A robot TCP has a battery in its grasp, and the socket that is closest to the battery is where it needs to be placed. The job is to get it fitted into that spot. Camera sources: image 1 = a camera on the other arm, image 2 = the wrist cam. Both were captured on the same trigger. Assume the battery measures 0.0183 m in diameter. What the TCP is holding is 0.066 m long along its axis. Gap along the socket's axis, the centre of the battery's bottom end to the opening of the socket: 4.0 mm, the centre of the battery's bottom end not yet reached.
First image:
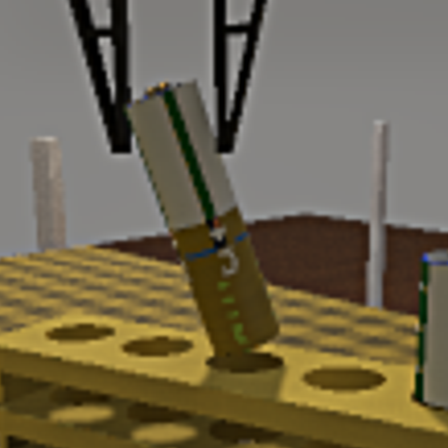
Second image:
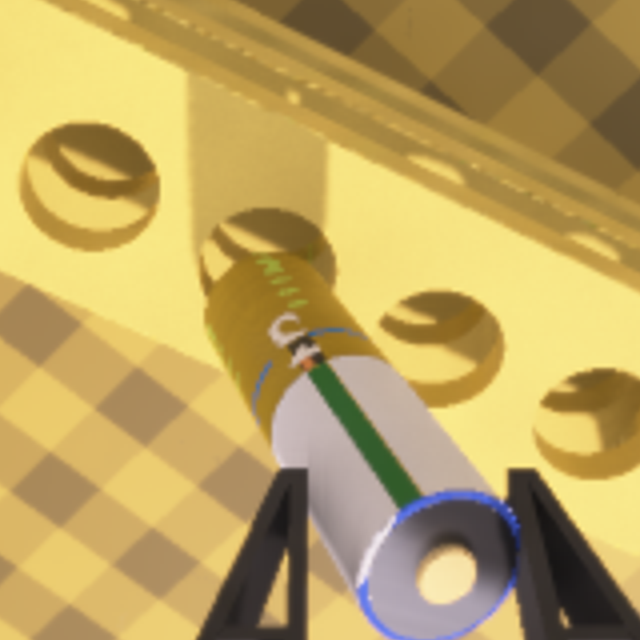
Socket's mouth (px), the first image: [244, 361]
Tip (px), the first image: [247, 341]
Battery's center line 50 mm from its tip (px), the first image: [180, 152]
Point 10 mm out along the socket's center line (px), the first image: [244, 323]
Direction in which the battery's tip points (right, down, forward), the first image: [0.34, 0.89, 0.32]
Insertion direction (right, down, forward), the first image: [0.02, 0.95, 0.32]
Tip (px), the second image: [265, 309]
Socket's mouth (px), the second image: [267, 270]
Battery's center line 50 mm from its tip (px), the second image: [390, 493]
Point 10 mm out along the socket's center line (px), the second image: [265, 304]
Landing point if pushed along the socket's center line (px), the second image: [266, 296]
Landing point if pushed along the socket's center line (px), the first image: [247, 357]
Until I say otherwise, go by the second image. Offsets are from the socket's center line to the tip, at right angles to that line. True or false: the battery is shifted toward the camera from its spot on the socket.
False
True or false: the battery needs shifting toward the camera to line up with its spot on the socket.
True
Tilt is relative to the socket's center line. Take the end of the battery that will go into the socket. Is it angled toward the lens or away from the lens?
Away from the lens
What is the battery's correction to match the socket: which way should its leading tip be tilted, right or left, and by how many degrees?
Right, 18 degrees
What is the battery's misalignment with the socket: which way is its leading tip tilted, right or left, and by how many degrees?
Left, 18 degrees
